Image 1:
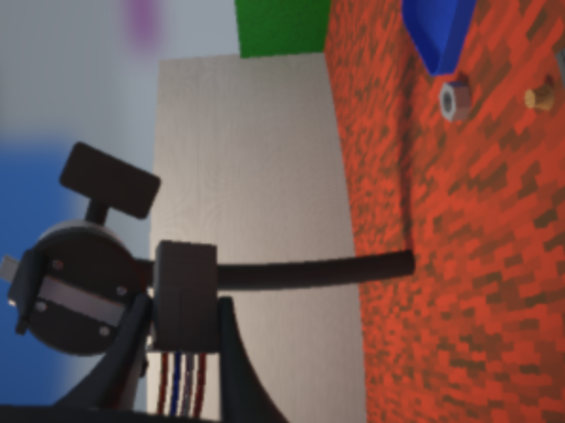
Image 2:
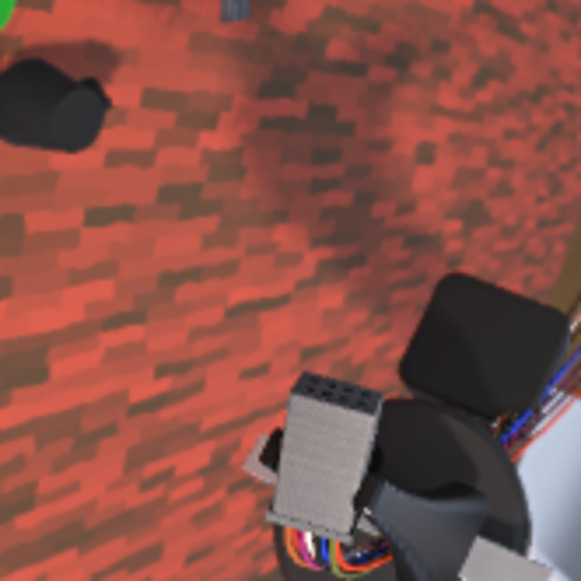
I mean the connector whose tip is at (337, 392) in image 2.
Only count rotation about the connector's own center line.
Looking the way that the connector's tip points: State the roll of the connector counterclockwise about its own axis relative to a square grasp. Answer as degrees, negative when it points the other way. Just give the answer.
-16
